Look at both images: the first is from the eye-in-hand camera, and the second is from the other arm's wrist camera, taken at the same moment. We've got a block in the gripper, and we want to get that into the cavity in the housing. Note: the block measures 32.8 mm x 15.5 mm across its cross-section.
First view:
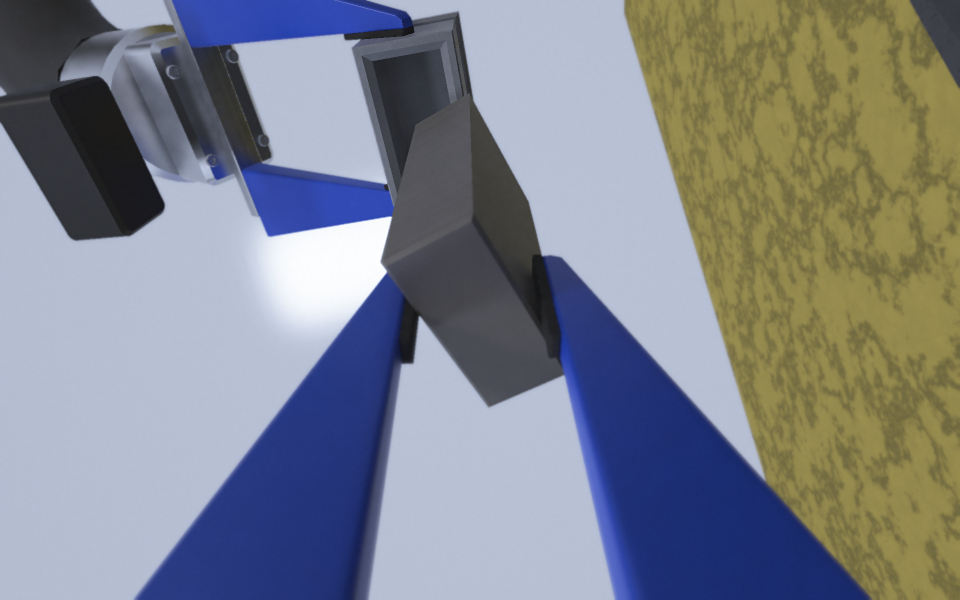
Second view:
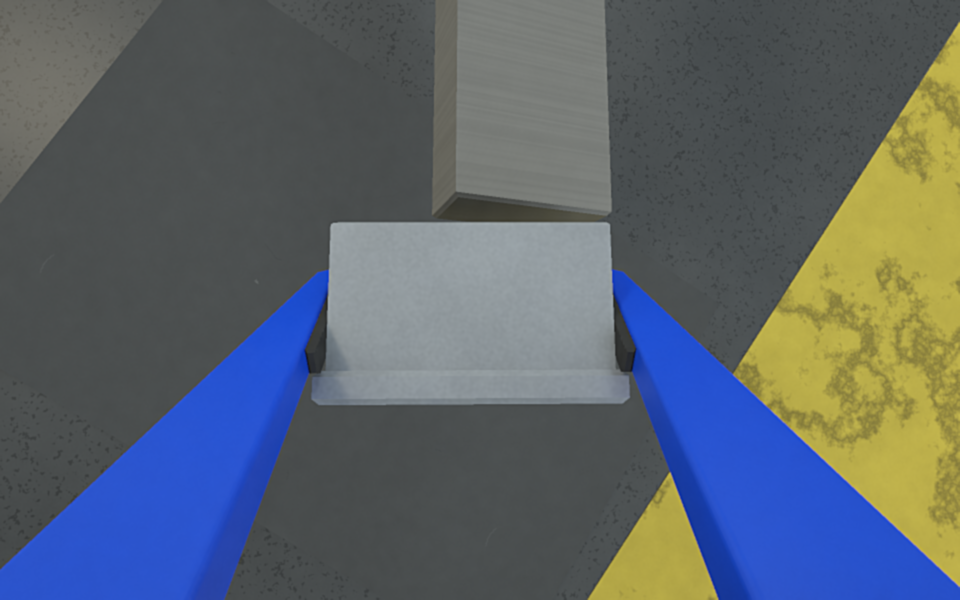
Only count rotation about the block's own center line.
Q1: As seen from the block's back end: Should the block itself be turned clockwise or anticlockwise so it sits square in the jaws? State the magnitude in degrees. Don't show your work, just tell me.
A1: 27.3° clockwise
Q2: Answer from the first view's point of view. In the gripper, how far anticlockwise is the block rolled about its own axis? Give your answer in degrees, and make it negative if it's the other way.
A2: 27.3
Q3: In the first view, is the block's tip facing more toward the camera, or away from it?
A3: away
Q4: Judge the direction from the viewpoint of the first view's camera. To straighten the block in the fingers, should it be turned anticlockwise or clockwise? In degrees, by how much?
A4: 27.3° clockwise
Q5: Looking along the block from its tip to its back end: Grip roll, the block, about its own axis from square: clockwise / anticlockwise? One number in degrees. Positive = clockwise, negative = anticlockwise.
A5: 27.3
